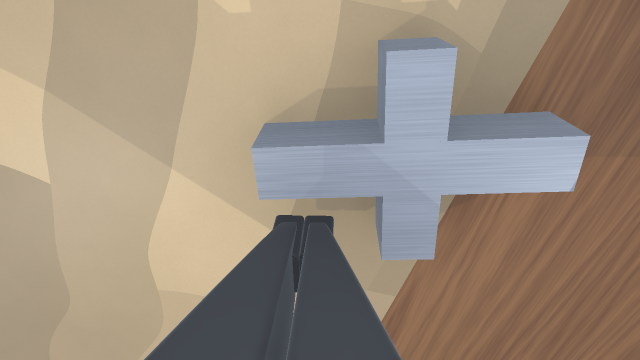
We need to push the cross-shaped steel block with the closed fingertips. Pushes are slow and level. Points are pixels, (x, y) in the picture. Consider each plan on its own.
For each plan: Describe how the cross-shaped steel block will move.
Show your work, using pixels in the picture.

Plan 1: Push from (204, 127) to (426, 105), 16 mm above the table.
Center of mass: (407, 154)
Looking along the push, its line passes 16 mm left of the center of mass.
Pushing on the left turns it clockwise.
Answer: It slides, and turns clockwise by about 20° (seen from above).

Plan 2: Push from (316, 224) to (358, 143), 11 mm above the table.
Center of mass: (407, 154)
Looking along the push, its line passes 15 mm left of the center of mass.
Pushing on the left turns it clockwise.
Answer: It slides, and turns clockwise by about 25° (seen from above).

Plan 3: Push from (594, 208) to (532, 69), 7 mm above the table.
Center of mass: (407, 154)
Looking along the push, its line passes 40 mm right of the center of mass.
Pushing on the right turns it counterclockwise.
Answer: It slides, and turns counterclockwise by about 35° (seen from above).

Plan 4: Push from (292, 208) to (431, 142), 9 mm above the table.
Center of mass: (407, 154)
The line of the push goes through the center of mass.
That leaves almost no lever to turn it.
Answer: It slides along with almost no turn.

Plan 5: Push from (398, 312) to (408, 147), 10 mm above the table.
Center of mass: (407, 154)
The line of the push goes through the center of mass.
That leaves almost no lever to turn it.
Answer: It slides along with almost no turn.
